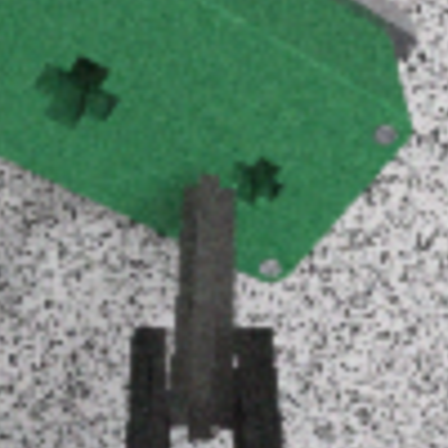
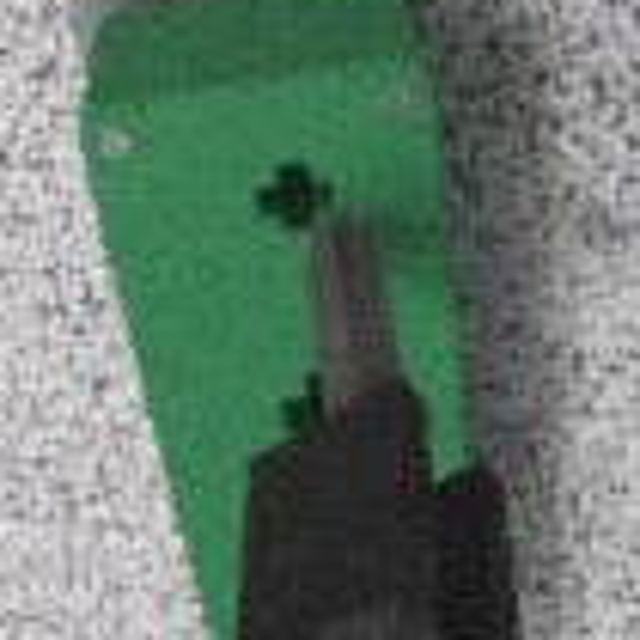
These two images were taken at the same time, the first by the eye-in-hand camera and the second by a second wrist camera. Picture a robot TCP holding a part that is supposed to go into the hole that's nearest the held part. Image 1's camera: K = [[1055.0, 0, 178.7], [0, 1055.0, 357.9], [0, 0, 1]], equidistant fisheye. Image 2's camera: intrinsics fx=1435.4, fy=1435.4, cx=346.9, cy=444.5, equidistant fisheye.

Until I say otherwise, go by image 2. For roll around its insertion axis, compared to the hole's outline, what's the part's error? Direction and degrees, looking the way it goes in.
Counterclockwise 30°
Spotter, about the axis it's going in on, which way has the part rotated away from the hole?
Counterclockwise
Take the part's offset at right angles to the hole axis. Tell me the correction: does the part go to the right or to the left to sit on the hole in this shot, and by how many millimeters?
To the left, 5.3 millimeters
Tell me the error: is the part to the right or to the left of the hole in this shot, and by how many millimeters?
To the right, 5.3 millimeters
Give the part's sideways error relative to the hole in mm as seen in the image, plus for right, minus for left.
+5.3 mm
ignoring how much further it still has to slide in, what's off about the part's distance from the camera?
it's too far
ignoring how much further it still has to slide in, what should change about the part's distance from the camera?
make it closer
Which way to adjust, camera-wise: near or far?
Near.
